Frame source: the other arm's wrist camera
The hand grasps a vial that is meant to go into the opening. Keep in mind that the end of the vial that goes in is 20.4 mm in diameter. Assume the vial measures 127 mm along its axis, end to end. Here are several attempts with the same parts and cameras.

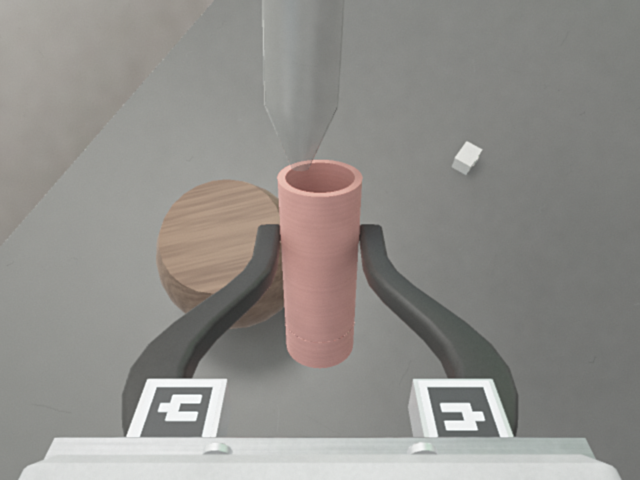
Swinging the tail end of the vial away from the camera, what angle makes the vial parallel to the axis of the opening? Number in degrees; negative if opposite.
-4
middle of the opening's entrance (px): (319, 176)
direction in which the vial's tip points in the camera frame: [-0.04, 0.87, 0.49]
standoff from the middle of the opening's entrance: 5 mm

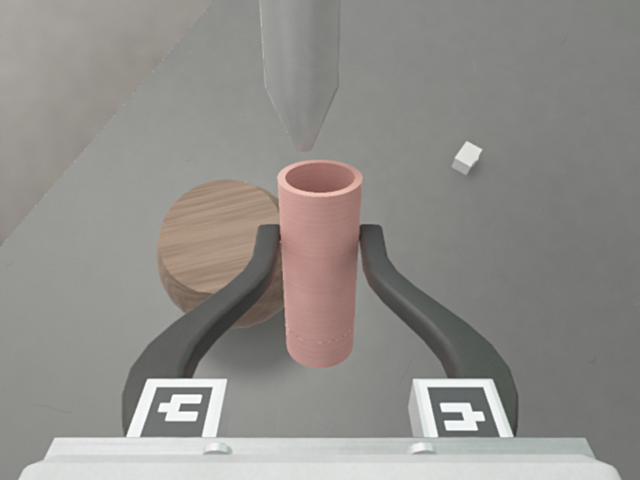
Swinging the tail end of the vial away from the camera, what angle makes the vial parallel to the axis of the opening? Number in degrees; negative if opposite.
0
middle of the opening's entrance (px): (319, 176)
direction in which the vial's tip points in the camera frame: [0.00, 0.84, 0.55]
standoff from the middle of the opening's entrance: 9 mm
